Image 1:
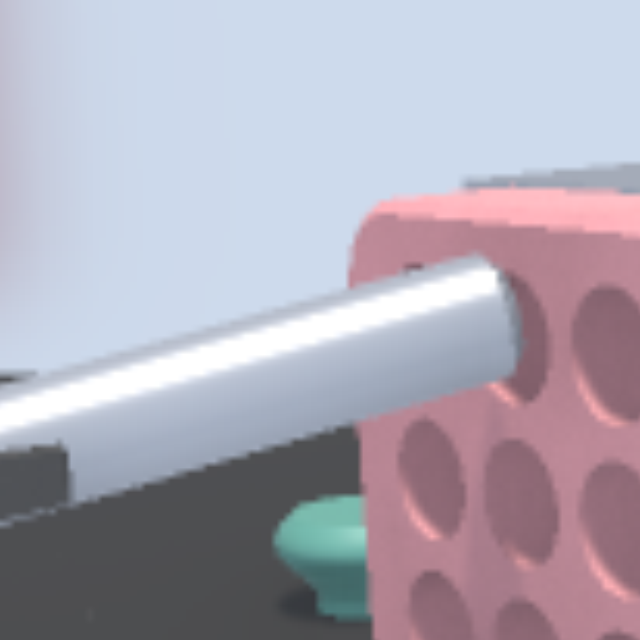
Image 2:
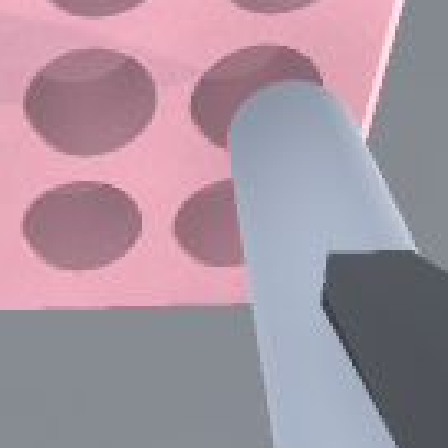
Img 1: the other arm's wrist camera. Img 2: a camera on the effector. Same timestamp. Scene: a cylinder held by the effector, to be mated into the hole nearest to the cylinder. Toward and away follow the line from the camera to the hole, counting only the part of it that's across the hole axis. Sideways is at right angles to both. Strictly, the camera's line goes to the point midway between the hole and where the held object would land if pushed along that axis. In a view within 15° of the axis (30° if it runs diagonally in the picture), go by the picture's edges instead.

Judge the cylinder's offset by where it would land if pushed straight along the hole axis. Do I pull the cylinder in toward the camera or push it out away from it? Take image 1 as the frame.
Push it out away from the camera, 4 mm.

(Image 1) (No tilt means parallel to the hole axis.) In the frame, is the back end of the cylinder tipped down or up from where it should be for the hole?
down

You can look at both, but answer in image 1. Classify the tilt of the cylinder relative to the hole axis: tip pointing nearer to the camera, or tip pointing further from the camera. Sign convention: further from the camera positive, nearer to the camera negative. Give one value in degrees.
-18

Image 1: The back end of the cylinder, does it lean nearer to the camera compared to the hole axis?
No
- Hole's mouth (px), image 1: [511, 339]
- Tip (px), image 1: [505, 311]
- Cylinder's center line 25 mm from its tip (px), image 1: [302, 369]
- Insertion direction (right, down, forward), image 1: [0.78, -0.12, 0.62]
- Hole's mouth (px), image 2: [256, 100]
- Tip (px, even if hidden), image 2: [289, 135]
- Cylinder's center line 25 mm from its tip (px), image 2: [317, 224]
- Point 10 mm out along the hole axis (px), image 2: [276, 152]
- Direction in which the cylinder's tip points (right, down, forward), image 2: [0.14, -0.37, 0.92]
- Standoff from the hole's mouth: 3 mm
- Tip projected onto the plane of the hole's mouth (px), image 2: [283, 121]
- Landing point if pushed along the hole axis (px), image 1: [524, 309]
